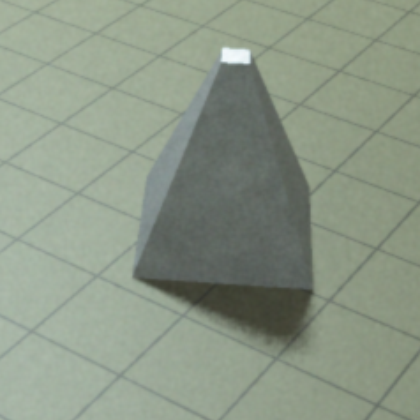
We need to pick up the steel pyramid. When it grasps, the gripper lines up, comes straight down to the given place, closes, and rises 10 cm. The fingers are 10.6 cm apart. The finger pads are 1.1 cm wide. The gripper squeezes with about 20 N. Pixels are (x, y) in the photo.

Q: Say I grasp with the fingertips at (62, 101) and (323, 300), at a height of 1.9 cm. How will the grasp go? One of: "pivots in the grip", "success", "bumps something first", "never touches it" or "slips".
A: slips
